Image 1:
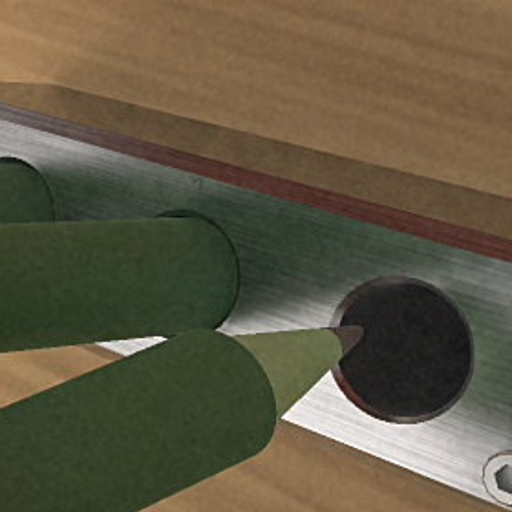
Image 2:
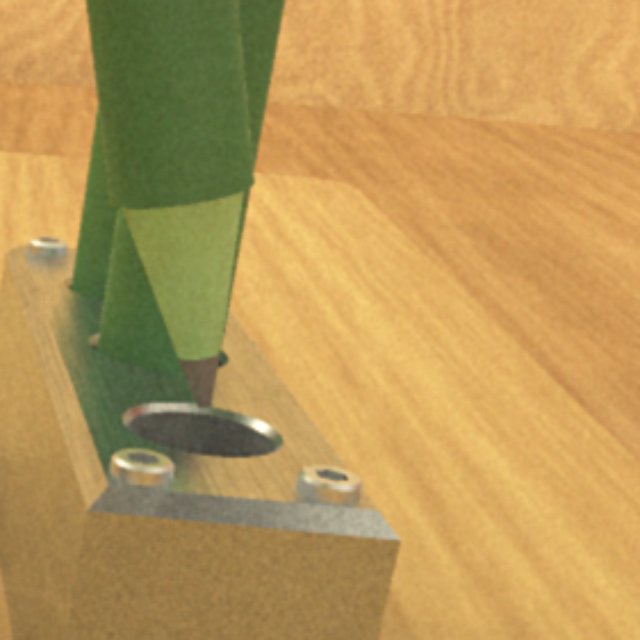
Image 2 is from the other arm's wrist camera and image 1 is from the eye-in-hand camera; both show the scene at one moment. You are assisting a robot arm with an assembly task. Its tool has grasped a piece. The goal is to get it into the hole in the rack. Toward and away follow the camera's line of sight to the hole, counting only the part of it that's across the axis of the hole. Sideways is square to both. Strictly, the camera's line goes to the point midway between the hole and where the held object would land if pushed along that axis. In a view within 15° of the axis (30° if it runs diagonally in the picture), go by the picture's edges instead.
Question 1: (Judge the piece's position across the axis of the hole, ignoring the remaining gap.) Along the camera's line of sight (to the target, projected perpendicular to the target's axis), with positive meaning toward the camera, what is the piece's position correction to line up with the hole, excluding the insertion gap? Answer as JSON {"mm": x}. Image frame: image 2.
{"mm": 4.1}

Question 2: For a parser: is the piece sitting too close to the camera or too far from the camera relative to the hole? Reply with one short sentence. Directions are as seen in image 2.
It is too far from the camera.

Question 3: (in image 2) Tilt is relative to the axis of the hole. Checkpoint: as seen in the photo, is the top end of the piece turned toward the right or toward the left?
left

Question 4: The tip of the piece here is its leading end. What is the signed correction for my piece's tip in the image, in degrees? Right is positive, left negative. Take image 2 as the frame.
-15°
